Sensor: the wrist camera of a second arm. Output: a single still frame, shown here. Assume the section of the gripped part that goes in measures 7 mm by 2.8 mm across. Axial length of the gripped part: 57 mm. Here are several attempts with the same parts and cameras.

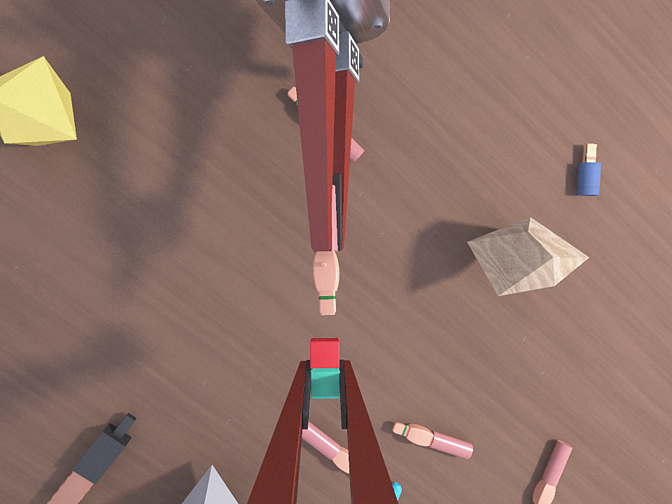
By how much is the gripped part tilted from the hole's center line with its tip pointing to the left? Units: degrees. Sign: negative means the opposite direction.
-1
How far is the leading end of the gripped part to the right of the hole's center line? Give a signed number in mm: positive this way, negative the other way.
1.4
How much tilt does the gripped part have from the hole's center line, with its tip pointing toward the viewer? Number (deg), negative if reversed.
7
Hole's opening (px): (324, 339)
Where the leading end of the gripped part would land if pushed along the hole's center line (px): (328, 339)

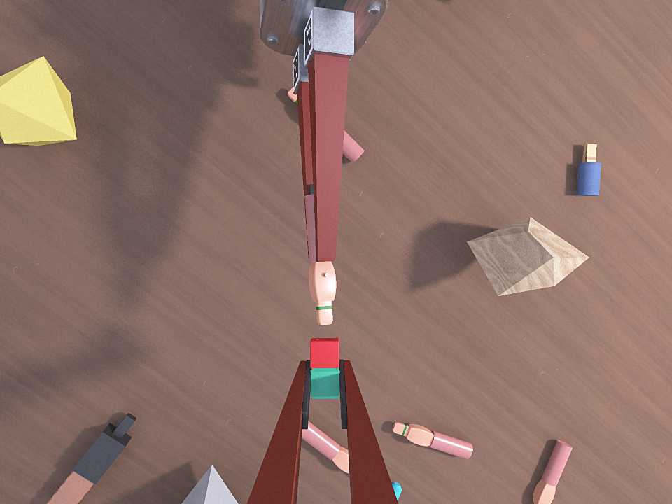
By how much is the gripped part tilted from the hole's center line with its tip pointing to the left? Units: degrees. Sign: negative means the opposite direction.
-3
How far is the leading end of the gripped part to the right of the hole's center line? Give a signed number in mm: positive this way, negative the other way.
0.3
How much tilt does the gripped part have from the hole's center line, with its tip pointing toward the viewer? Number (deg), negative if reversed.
3
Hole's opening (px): (324, 339)
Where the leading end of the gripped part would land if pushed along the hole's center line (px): (325, 338)

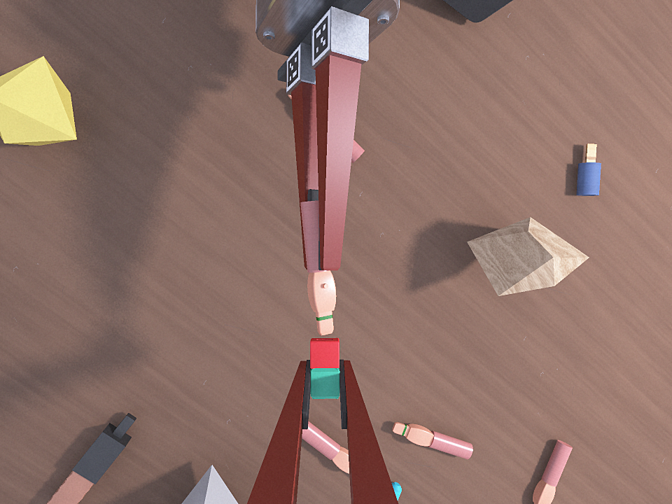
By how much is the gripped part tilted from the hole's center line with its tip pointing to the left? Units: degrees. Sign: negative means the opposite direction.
-5
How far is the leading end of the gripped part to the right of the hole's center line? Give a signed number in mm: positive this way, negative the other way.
0.5
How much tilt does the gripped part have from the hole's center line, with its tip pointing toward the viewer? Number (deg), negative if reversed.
-7
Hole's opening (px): (324, 339)
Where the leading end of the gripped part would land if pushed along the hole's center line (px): (326, 338)

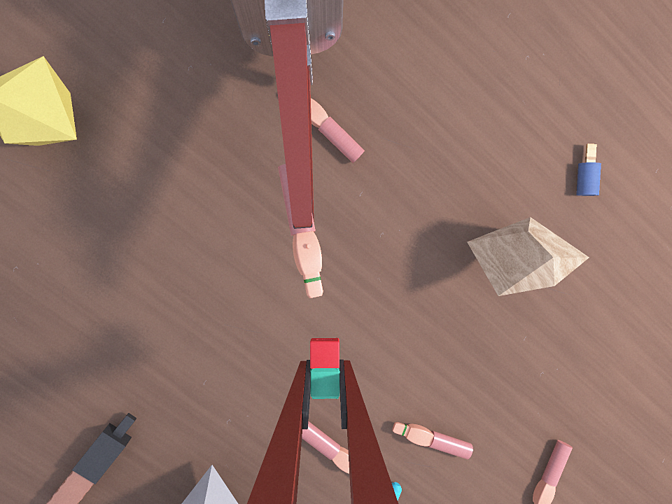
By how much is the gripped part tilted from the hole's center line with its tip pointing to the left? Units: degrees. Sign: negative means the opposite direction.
-10
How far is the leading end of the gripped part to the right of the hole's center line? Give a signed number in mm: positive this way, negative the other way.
-3.7
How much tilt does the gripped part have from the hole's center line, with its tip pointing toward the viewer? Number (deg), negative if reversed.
0
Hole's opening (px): (324, 339)
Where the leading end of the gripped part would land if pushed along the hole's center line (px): (316, 340)

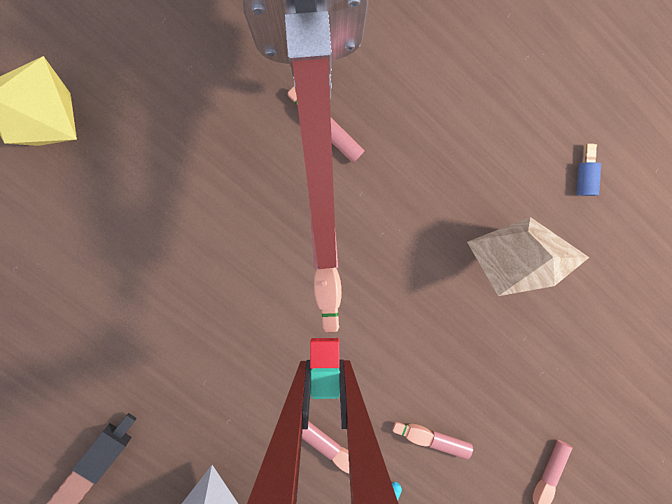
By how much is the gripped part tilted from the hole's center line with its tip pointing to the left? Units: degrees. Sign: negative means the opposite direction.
-4
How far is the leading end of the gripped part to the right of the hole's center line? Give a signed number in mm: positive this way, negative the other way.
2.8
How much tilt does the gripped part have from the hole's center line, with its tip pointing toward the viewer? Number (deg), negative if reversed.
-1
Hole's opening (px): (324, 339)
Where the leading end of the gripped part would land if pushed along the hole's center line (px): (331, 338)

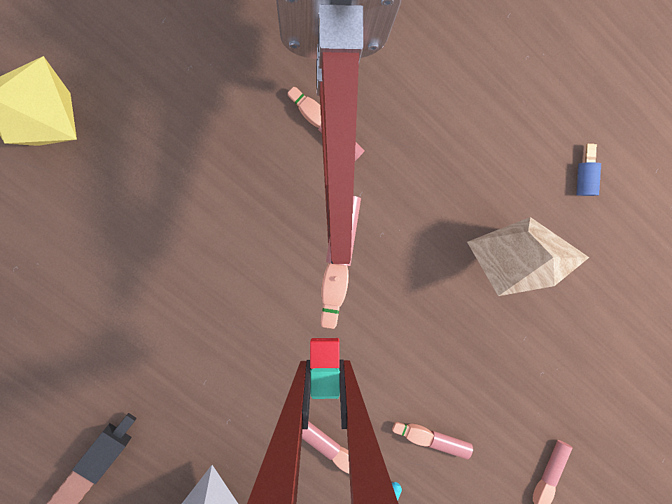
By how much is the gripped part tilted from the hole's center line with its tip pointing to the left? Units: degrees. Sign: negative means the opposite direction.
10
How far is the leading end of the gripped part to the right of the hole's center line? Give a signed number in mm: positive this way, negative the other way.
1.4
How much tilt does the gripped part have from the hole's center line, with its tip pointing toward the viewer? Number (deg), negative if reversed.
-1
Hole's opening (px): (324, 339)
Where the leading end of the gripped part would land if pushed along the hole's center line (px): (328, 339)

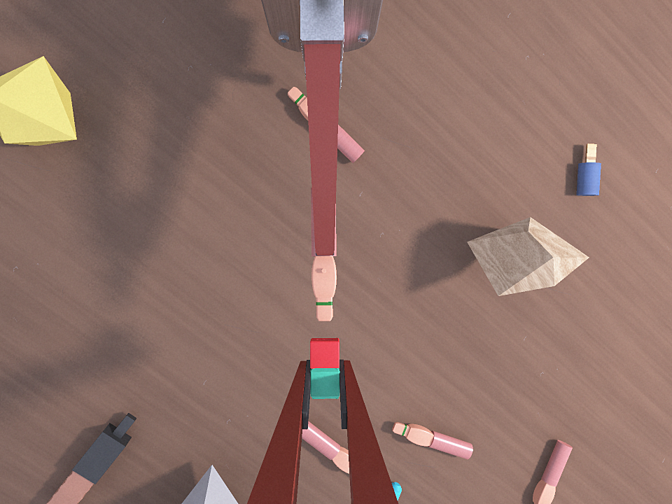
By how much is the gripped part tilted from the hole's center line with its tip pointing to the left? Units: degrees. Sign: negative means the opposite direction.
0
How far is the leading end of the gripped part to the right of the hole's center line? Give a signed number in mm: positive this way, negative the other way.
0.0
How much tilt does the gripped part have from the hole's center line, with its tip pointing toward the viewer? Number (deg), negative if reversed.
0
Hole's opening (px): (324, 339)
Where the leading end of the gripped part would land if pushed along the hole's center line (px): (324, 339)
